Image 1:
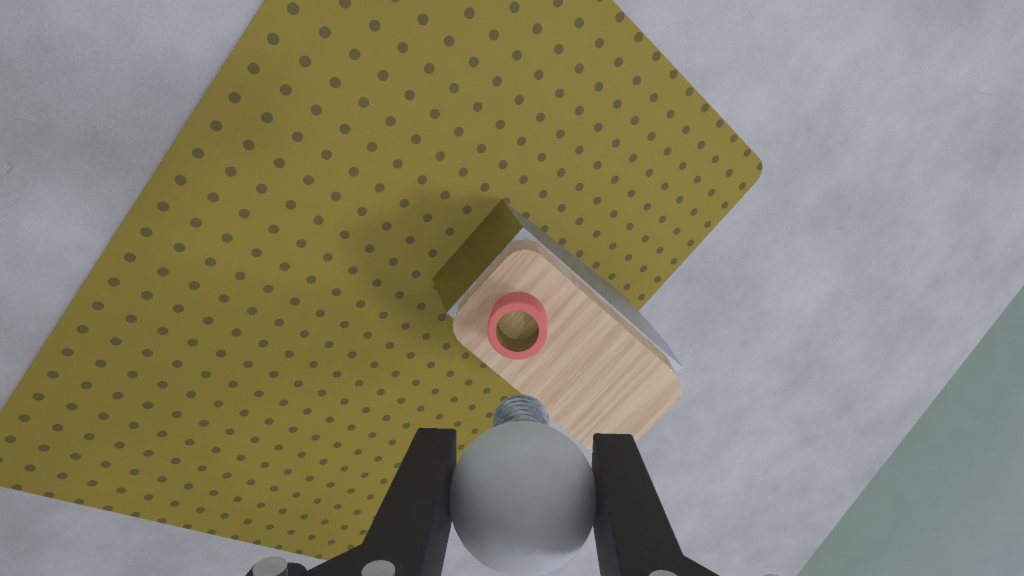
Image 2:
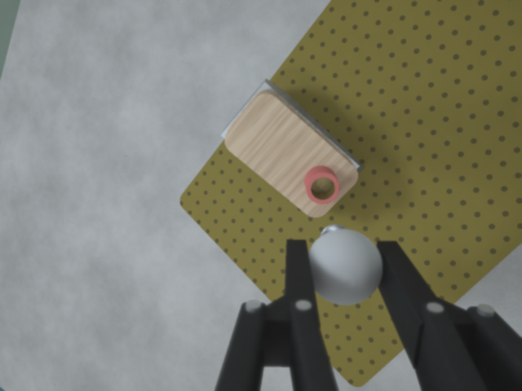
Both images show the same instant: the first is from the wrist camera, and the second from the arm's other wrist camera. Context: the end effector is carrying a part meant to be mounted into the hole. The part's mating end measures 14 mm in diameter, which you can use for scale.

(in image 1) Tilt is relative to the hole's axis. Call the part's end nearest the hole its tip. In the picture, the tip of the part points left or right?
left
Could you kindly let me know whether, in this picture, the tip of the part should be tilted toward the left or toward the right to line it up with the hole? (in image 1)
The tip should be tilted toward the right.
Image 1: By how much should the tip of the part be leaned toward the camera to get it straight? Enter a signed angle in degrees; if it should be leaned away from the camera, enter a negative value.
-4°
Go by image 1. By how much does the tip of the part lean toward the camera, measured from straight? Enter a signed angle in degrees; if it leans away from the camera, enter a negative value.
4°
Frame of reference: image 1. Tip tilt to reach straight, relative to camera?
4° away from the camera.
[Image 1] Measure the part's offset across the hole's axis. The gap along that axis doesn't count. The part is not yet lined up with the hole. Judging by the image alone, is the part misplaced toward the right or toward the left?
Toward the right
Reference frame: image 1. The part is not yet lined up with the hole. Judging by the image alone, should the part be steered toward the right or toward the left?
Toward the left
